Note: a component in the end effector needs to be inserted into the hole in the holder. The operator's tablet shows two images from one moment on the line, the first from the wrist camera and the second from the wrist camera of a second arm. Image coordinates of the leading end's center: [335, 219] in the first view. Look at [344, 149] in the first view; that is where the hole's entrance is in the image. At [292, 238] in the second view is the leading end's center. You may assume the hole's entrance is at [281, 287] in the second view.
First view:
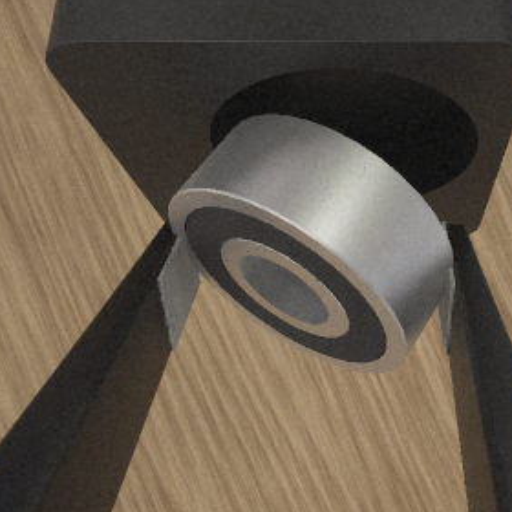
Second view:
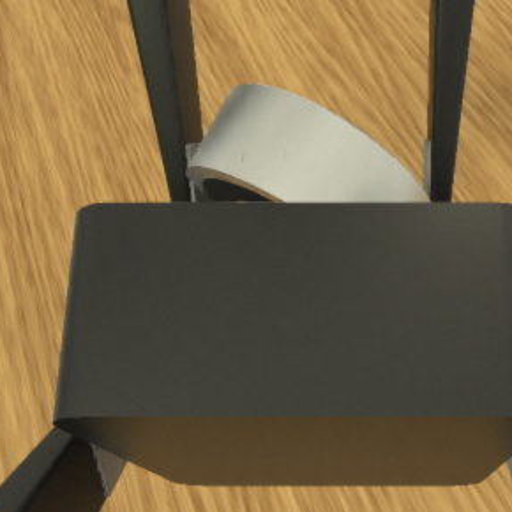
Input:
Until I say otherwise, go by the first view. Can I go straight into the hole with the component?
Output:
No. Swing the component's rear end 29° to the right and 10° away from the viewer, pivoting on its leading end. Move the component 1.1 mm to the right and 3.2 mm toward the viewer. Then guide it straight in.
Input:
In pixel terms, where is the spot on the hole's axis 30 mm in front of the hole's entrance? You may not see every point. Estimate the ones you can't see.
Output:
[339, 328]
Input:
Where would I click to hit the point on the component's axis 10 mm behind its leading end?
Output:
[302, 265]
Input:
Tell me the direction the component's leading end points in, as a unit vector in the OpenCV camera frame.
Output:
[0.50, -0.76, 0.43]
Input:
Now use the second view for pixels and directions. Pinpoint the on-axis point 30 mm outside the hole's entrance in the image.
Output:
[286, 136]
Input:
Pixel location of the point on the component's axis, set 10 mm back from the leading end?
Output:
[318, 190]
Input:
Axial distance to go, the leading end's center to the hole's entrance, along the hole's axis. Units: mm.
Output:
11.0 mm
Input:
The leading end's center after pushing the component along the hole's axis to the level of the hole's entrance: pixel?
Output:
[291, 294]
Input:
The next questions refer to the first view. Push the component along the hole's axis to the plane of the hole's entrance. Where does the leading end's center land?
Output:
[337, 158]
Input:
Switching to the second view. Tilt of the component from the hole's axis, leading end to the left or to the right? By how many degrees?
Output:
27° left
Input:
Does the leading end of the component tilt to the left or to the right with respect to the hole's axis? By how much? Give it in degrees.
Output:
27° left
